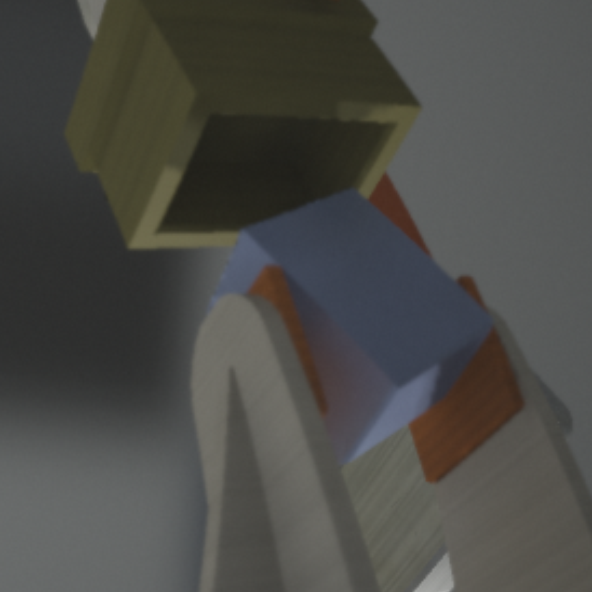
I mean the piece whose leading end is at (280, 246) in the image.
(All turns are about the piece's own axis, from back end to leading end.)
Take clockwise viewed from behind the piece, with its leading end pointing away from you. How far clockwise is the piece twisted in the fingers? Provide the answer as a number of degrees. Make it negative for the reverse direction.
-2
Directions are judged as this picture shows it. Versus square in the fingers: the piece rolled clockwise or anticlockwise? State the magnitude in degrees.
Anticlockwise, 2 degrees
